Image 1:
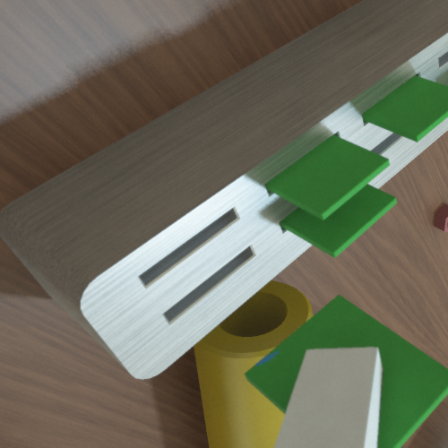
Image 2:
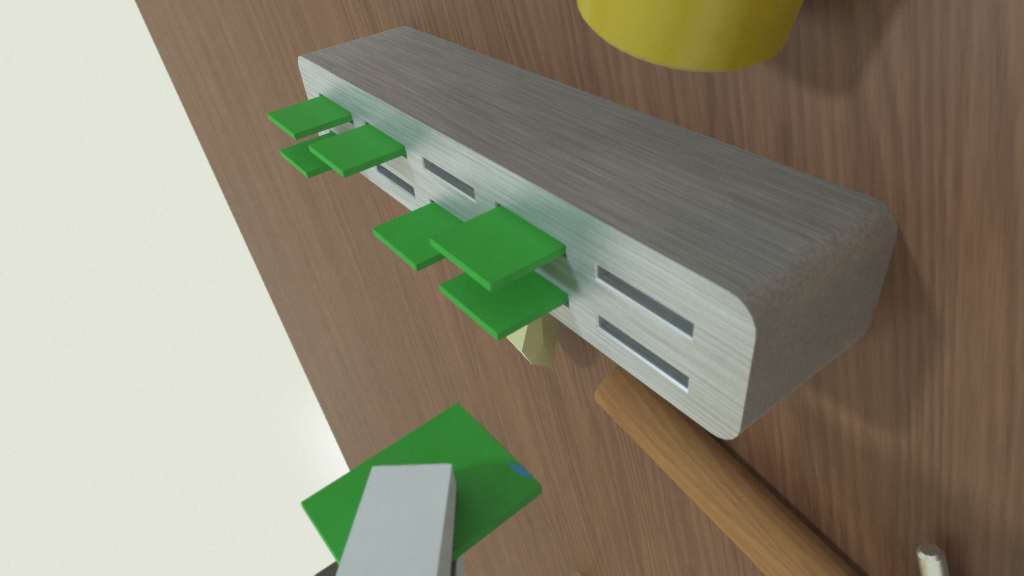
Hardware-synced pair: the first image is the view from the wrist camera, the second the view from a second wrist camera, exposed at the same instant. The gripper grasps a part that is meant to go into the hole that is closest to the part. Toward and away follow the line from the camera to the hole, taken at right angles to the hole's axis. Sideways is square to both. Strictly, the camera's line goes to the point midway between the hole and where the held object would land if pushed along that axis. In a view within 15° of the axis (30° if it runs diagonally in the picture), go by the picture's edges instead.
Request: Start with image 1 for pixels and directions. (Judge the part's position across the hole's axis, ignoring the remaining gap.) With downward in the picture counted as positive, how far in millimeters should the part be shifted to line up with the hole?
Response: -2.7 mm
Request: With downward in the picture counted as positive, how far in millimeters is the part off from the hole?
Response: +2.7 mm
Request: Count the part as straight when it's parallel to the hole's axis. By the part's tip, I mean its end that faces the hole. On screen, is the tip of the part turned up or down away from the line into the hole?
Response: up
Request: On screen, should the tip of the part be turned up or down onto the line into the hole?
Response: down
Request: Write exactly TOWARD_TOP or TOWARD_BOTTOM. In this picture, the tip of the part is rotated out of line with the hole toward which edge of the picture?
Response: TOWARD_TOP
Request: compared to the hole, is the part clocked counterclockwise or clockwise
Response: clockwise
